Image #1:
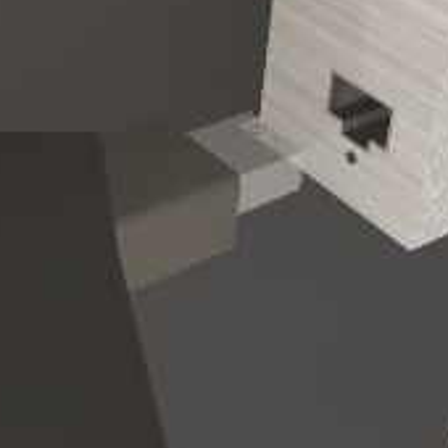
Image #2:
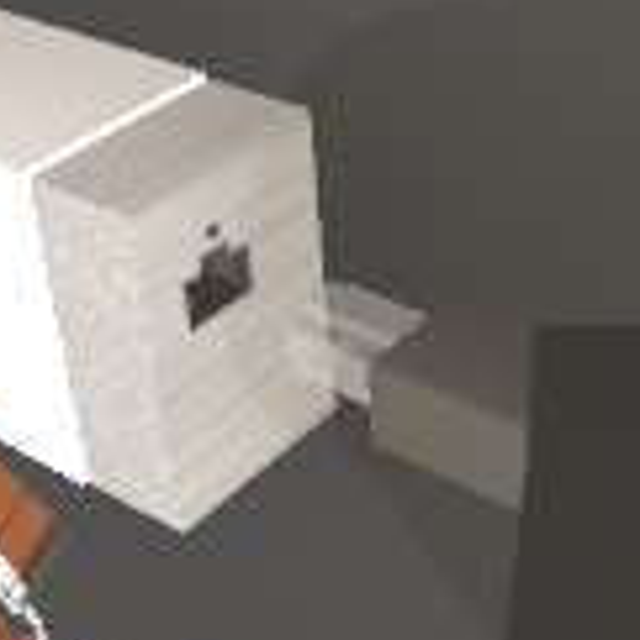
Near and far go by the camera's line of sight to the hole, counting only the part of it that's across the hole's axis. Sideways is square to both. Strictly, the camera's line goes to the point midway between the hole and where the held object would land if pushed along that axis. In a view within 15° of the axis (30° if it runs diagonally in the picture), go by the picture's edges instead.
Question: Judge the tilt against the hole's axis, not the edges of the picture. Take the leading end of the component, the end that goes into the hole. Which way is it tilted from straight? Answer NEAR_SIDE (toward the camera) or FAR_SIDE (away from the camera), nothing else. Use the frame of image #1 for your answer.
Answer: FAR_SIDE

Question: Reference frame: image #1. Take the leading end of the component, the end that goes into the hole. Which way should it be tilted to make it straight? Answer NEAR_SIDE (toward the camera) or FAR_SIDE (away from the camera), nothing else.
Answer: NEAR_SIDE

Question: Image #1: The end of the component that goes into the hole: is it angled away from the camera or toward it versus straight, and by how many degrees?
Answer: Away from the camera, 2°

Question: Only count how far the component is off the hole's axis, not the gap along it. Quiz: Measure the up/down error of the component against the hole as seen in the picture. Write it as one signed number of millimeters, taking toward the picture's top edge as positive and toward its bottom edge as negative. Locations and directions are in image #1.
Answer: -1.0 mm

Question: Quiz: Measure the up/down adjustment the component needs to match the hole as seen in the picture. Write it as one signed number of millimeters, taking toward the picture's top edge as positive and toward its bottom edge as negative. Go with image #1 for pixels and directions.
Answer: +1.0 mm
